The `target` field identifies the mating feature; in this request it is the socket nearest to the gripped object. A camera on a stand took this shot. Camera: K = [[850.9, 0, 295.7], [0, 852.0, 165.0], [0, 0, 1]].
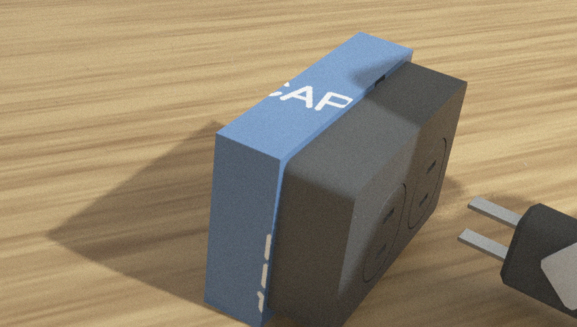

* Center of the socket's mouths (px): (427, 184)
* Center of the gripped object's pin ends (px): (465, 217)
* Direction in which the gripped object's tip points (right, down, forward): [-0.83, -0.39, 0.39]
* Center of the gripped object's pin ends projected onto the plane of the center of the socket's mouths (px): (423, 200)
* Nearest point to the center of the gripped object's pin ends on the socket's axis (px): (470, 201)

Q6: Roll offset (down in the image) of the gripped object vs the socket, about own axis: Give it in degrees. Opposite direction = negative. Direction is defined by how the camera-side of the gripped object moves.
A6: -2

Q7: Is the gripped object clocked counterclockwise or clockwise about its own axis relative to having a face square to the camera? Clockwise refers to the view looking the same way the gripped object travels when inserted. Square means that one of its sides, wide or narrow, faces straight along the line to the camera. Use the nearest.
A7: Counterclockwise

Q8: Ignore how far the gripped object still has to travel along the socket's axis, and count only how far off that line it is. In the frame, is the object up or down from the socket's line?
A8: It's down from the line in the frame.

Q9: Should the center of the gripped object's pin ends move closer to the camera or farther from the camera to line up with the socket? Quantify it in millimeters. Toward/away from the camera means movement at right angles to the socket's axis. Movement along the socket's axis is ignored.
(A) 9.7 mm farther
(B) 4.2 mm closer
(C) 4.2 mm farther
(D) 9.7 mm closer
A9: B

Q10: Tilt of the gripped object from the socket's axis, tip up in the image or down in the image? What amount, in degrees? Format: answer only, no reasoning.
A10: Up, 3°
